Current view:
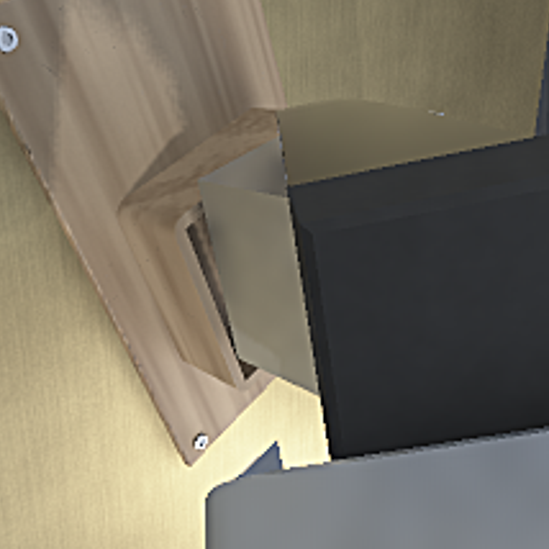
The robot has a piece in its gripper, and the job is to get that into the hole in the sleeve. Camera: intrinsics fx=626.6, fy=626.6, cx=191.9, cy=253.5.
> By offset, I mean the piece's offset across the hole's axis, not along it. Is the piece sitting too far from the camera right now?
No
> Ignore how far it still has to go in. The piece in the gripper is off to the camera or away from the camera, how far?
To the camera, 3 mm.
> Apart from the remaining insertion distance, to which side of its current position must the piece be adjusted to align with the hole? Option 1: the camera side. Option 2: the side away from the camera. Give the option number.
2
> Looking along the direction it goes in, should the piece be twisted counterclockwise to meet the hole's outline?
Yes.
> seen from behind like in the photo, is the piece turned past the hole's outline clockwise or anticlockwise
clockwise
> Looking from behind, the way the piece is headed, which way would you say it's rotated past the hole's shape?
Clockwise.
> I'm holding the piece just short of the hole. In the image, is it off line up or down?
up
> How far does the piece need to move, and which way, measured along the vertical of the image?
5 mm toward the bottom
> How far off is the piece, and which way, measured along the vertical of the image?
5 mm toward the top
